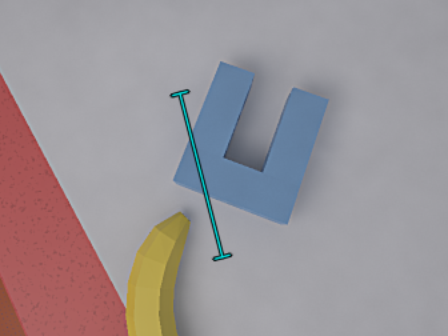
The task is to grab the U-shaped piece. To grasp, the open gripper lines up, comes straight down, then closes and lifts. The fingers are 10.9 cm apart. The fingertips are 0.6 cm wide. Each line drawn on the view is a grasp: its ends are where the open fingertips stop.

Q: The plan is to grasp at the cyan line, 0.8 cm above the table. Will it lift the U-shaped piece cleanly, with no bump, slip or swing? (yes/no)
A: no
